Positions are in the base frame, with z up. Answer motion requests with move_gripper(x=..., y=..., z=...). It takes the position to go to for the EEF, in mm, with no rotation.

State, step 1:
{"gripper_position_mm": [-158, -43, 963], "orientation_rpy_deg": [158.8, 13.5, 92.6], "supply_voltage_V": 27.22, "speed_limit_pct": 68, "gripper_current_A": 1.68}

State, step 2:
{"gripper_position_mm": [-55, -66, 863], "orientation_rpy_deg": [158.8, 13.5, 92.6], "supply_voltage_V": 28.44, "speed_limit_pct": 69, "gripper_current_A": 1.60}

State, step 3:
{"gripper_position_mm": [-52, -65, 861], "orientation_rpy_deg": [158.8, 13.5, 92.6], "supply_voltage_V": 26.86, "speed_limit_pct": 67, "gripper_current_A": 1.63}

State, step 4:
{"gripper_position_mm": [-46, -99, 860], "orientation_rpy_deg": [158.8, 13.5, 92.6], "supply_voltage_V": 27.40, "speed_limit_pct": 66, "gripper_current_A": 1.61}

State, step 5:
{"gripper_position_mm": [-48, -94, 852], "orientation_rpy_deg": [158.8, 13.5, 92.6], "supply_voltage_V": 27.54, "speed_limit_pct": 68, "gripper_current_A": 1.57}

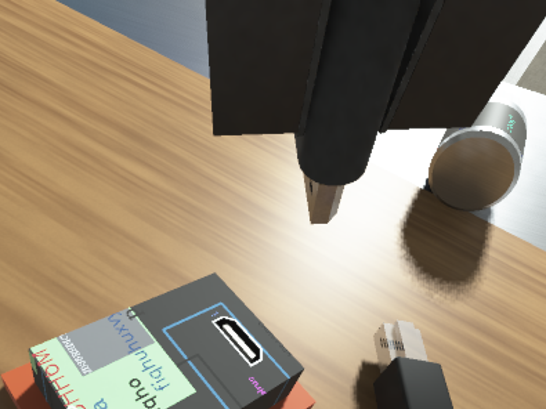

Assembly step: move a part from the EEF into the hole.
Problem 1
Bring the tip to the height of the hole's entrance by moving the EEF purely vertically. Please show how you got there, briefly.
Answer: Now at [-48, -94, 852]
Move by [0, 0, -46]
x: -48 + 0 = -48
y: -94 + 0 = -94
z: 852 - 46 = 806
Answer: move_gripper(x=-48, y=-94, z=806)
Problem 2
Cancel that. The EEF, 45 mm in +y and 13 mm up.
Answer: move_gripper(x=-48, y=-49, z=865)
